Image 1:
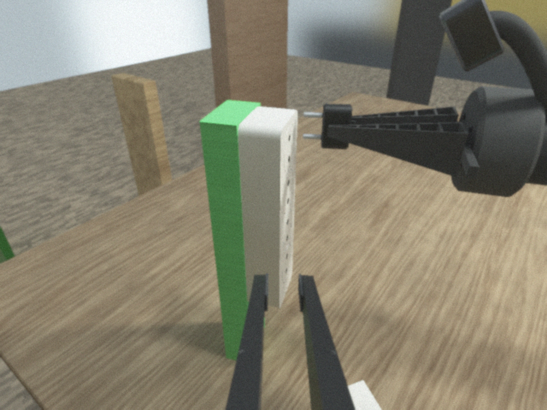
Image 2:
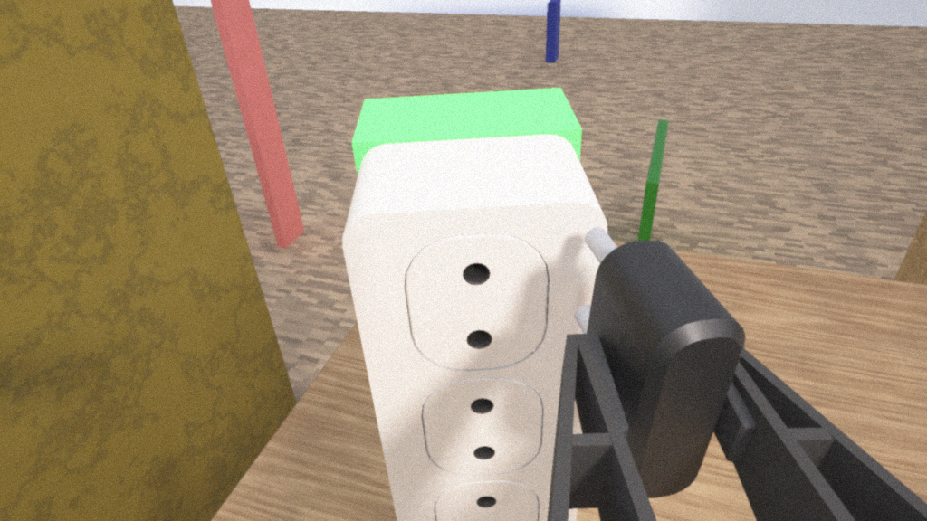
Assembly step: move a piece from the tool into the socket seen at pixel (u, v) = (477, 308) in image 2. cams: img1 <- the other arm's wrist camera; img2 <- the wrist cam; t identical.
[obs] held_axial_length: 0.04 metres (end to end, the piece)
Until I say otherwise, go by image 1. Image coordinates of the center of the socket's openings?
(289, 148)
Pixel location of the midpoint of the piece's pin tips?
(303, 125)
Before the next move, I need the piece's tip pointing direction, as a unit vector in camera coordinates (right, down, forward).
[-0.99, -0.06, 0.12]
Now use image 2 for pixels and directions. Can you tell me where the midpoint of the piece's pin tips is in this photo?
(588, 275)
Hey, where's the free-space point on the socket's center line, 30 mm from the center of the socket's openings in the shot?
(486, 412)
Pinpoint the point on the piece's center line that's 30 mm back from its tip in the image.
(654, 380)
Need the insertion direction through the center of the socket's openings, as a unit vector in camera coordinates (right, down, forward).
[-0.03, -0.57, 0.82]
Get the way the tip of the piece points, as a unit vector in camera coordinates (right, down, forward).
[-0.19, -0.55, 0.82]
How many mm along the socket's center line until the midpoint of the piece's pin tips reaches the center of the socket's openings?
6.5 mm
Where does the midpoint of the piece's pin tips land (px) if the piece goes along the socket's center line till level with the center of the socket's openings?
(582, 257)
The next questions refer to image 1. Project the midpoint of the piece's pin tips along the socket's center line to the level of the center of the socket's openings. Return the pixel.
(296, 125)
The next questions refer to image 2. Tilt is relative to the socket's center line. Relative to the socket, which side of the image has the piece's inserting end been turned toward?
Left
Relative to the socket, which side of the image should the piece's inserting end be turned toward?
Right
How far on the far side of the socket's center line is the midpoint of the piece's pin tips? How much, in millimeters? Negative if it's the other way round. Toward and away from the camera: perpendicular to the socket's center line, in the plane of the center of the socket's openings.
-8.2
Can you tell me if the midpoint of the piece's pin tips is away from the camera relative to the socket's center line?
No
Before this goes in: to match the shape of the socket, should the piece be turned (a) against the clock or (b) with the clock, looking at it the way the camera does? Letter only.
a
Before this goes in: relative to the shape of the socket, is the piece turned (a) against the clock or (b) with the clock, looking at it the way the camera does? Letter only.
b
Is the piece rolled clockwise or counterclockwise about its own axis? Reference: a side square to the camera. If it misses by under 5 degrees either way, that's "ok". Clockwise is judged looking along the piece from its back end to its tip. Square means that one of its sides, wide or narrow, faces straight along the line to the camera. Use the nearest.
Clockwise
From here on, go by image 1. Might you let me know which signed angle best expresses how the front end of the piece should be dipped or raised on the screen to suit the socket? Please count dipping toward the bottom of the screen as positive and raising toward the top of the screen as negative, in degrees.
-3.8°
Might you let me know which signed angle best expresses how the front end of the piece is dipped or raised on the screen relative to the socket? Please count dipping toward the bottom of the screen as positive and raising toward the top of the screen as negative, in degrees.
+3.8°
